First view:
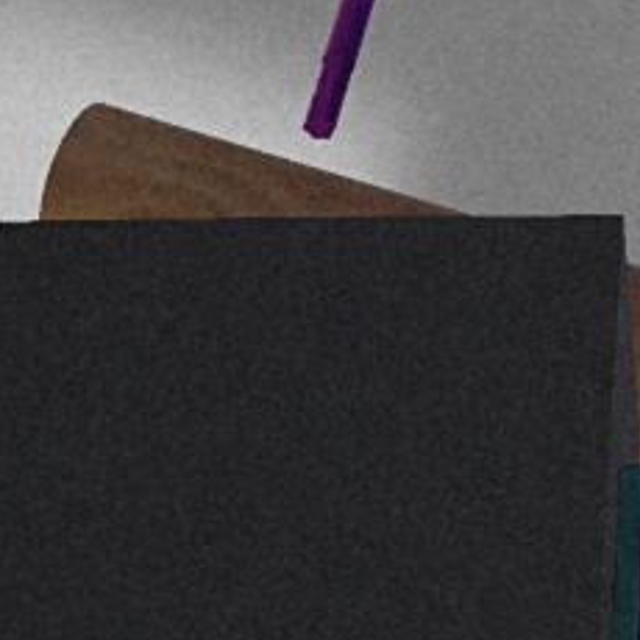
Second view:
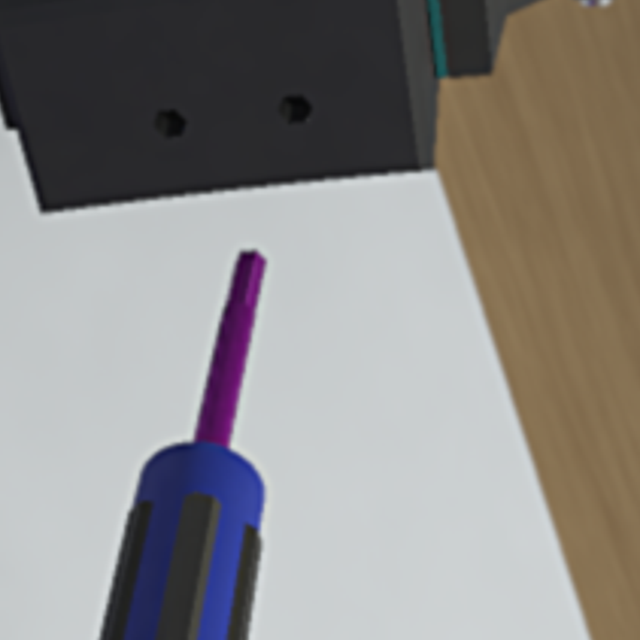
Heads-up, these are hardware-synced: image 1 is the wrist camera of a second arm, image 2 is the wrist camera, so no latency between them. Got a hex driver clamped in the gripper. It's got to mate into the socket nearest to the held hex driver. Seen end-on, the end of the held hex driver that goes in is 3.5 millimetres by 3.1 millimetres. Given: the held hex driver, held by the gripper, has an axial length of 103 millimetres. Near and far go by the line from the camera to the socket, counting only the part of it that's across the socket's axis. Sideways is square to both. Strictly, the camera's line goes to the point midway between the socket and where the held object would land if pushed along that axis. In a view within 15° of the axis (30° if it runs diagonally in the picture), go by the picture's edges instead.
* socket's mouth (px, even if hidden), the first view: (229, 348)
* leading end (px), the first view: (318, 129)
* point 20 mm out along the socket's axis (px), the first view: (274, 183)
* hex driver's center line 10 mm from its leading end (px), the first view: (338, 63)
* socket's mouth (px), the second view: (295, 109)
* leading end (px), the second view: (250, 260)
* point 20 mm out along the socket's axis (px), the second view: (277, 198)
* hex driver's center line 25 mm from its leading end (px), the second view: (218, 411)
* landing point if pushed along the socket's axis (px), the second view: (278, 123)
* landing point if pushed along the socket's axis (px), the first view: (258, 361)
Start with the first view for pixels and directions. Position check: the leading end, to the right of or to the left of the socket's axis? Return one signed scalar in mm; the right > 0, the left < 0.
2.7
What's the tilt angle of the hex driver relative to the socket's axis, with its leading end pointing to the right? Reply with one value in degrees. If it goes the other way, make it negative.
-1
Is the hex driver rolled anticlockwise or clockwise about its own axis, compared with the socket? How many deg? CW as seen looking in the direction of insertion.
clockwise, 1 deg
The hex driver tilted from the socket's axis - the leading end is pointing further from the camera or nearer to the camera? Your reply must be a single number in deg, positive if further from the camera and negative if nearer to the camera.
0
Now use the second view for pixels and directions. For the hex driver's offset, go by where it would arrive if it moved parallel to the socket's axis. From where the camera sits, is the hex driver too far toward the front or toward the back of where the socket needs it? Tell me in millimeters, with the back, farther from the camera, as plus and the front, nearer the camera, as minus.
+2.3 mm
